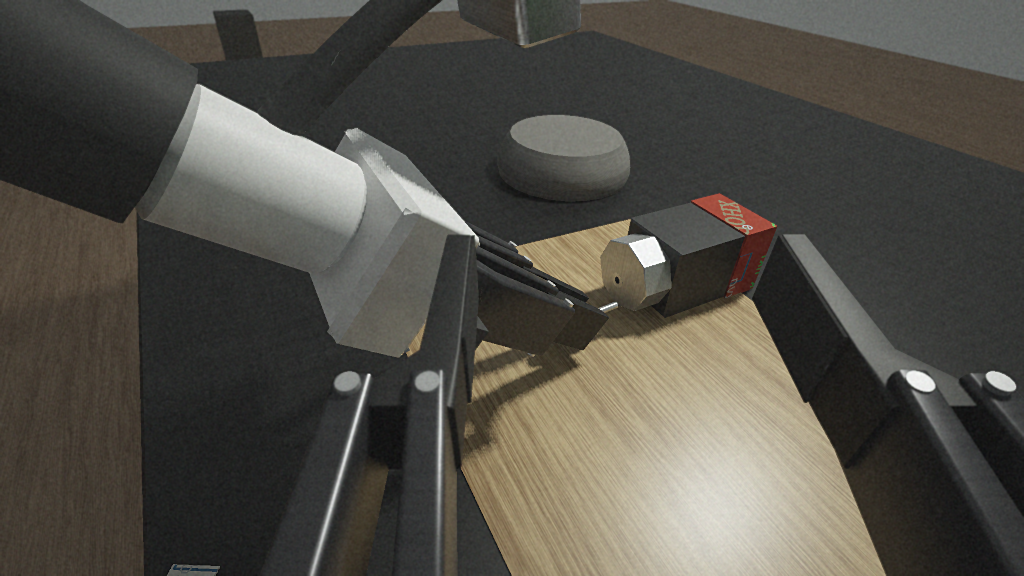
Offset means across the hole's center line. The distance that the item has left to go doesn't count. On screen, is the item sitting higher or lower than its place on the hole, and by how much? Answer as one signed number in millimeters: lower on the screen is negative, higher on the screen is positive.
-14 mm

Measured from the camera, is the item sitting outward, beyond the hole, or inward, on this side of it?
Inward

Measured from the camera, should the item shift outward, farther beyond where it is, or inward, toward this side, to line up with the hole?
Outward
